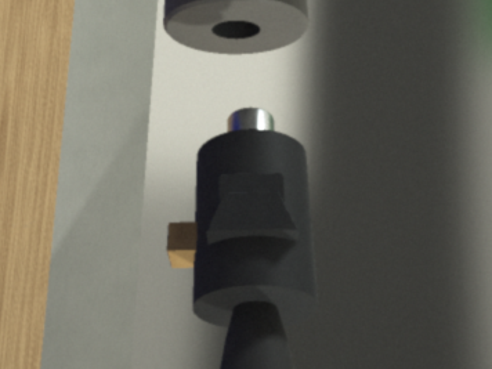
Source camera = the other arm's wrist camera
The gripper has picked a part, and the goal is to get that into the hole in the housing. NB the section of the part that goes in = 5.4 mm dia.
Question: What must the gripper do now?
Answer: Tilt the part's rear end 17 degrees further from the camera, pivoting on its tip. Move the part 1.6 mm to the left and 2.4 mm nearer to the camera. Then guide it straight in.
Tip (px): (250, 119)
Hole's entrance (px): (236, 30)
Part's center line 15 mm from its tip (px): (254, 254)
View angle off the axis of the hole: 68 degrees
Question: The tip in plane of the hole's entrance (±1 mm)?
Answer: No
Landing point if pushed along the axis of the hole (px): (249, 37)
